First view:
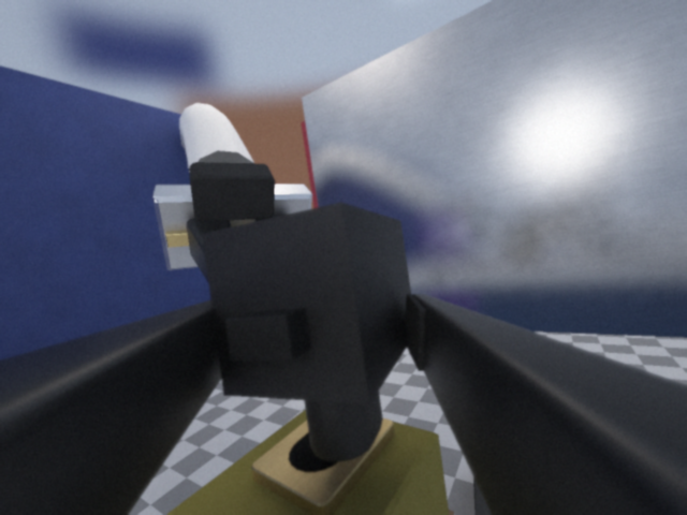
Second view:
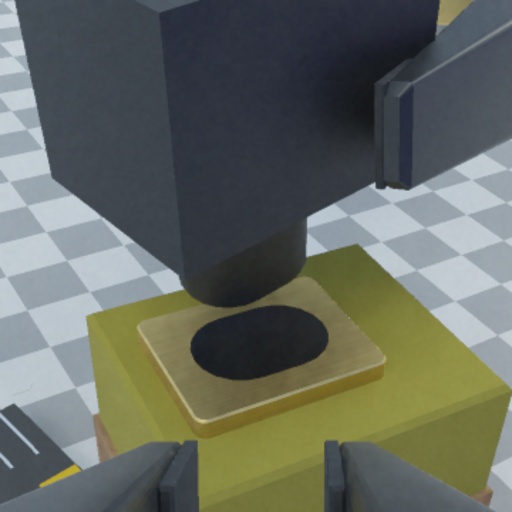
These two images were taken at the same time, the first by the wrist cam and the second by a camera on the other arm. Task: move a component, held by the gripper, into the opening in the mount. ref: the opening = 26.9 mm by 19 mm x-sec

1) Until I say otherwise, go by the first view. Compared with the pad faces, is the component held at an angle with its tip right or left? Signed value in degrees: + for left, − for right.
-8

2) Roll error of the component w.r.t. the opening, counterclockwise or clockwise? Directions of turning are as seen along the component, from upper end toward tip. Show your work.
Across its tip, its midline runs from (322, 430) to (377, 436)
Matched to the opening, that would run from (326, 427) to (373, 440)
So it's rolled about 14° counterclockwise
Answer: Counterclockwise

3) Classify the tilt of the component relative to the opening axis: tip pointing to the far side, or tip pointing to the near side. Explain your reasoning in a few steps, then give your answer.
If it were straight, the component would be seen about 57° from end-on
It's seen about 61° from end-on
Its upper end leans 61 - 57 = 4° to the far side, so its tip points to the near side
Answer: Near side

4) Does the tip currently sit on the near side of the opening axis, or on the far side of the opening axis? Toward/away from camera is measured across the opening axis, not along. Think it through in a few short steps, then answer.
The first view: tip at (348, 433), opening at (326, 441)
The second view: tip at (243, 270), opening at (260, 340)
Let g be the gap along the axis, d the offset away from the first view's camera, and s the offset to the right in the first view
s ≈ 7.2 mm
In the first view it looks 0.7 mm out along the axis: 0.83 g + 0.55 d - 0.02 s = 0.7
In the second view it looks 13.6 mm out along the axis: 0.77 g - 0.6 d + 0.2 s = 13.6
Solving: g = 7.8 mm, d = -10.2 mm
Answer: Near side

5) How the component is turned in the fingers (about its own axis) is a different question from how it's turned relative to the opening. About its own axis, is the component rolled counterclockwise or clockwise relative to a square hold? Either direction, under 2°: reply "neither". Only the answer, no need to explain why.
Clockwise
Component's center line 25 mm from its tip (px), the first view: (336, 349)
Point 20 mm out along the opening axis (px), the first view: (317, 382)
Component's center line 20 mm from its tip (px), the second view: (240, 180)
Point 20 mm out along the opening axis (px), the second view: (262, 251)
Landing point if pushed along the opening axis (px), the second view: (243, 302)
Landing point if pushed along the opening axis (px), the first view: (352, 458)
